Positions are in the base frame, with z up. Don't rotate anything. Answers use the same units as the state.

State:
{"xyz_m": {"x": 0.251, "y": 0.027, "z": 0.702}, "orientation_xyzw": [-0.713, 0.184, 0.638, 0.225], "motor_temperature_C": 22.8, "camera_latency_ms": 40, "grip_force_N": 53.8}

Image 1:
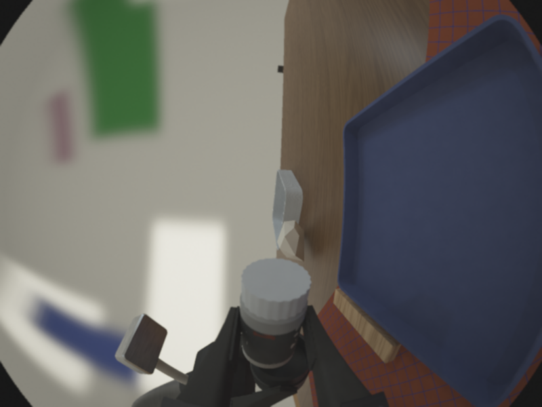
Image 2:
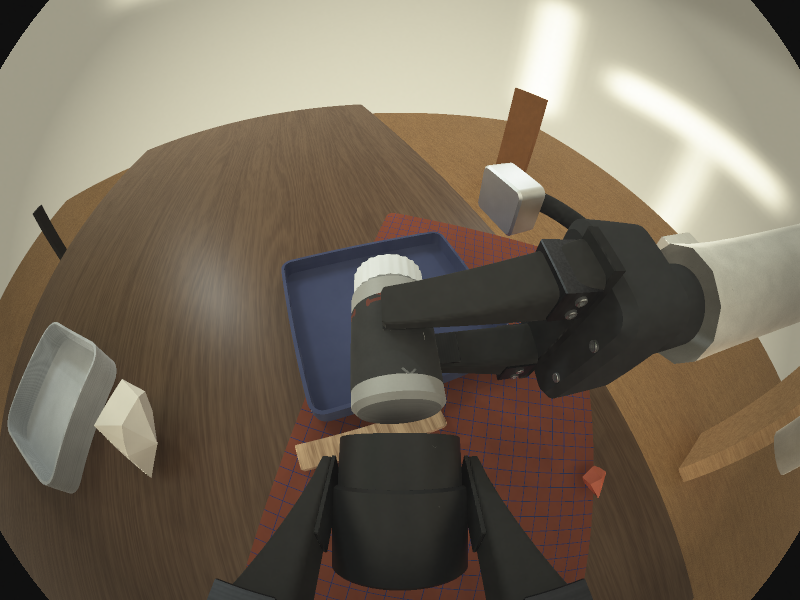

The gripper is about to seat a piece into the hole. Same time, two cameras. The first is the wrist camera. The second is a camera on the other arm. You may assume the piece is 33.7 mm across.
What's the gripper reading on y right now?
0.027 m
